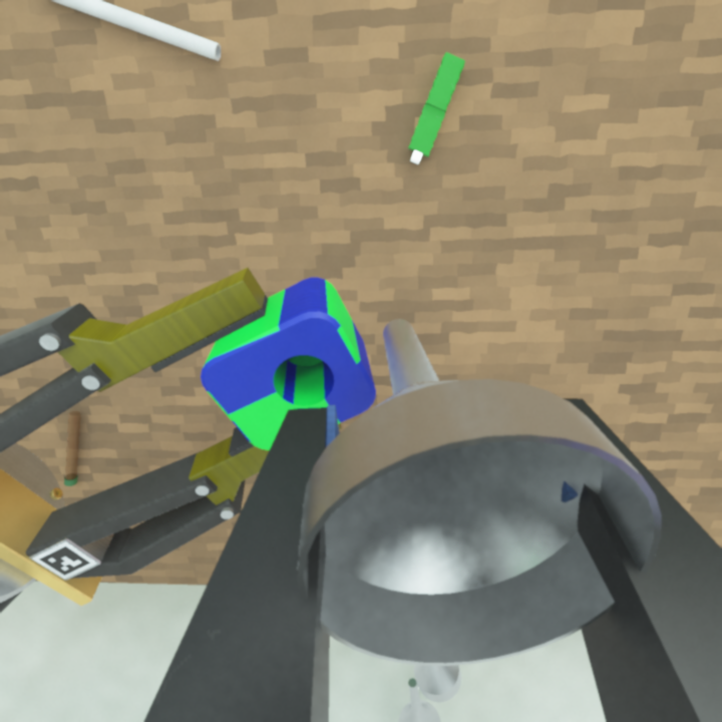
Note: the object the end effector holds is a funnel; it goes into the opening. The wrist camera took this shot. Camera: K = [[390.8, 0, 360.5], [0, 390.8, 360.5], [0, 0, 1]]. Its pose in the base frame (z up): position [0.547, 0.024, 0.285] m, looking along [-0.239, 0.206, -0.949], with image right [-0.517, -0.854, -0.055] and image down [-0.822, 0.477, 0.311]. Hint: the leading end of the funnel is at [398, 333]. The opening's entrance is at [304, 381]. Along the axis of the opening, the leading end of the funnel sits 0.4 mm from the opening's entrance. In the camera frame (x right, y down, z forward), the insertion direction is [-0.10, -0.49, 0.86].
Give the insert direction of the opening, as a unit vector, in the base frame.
[0.25, 0.03, -0.97]
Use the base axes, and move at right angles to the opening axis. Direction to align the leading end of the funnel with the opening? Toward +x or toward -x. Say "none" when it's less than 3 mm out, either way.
none
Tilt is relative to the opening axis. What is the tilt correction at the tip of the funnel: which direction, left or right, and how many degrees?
Left, 3°
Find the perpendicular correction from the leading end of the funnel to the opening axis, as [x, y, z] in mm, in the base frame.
[1.4, 30.3, 1.4]
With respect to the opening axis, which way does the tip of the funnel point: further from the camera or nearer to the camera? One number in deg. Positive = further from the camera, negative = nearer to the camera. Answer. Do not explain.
1
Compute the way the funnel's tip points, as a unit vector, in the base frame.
[0.21, 0.00, -0.98]
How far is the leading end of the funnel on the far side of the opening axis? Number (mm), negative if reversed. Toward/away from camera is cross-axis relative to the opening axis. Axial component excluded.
-10.7
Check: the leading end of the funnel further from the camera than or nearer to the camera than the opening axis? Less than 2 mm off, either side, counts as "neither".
Nearer
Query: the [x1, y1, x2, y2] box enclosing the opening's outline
[273, 355, 334, 405]
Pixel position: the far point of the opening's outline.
[309, 405]
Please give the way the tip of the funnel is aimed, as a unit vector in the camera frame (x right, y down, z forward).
[-0.05, -0.48, 0.88]
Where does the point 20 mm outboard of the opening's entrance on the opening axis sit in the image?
[302, 425]
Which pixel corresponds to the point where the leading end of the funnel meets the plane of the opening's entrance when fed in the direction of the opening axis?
[397, 332]
